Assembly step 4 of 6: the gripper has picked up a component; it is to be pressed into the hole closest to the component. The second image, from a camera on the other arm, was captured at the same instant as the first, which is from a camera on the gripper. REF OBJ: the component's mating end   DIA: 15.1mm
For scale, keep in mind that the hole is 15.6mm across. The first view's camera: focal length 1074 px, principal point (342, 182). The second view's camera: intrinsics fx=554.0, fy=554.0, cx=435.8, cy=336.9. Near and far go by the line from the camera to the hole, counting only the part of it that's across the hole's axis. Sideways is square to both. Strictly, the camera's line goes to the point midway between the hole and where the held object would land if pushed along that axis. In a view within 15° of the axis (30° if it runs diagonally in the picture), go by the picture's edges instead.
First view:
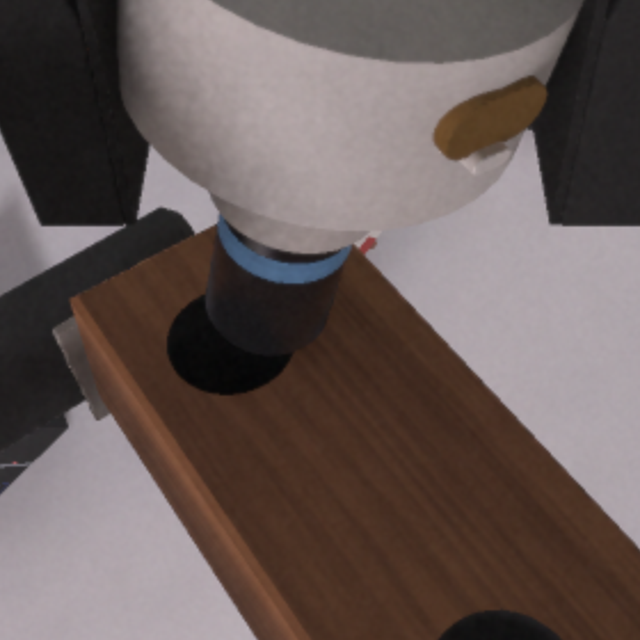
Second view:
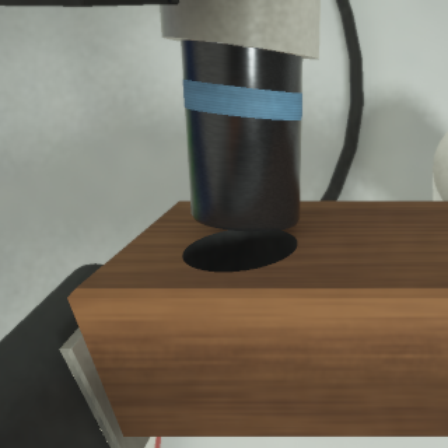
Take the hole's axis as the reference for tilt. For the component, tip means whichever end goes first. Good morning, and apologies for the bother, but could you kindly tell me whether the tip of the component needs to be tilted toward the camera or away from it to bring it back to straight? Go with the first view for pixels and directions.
Toward
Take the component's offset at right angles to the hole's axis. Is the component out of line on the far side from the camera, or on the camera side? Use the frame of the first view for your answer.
On the far side from the camera, 3 mm.
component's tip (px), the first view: (266, 305)
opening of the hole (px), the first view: (231, 339)
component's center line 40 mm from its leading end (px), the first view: (327, 58)
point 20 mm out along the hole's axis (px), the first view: (217, 231)
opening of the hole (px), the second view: (241, 248)
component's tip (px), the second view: (247, 219)
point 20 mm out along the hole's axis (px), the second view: (210, 95)
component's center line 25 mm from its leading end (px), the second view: (243, 27)
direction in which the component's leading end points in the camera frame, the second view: [-0.11, 0.91, 0.39]
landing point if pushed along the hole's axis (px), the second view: (249, 233)
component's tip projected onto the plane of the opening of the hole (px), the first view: (267, 315)
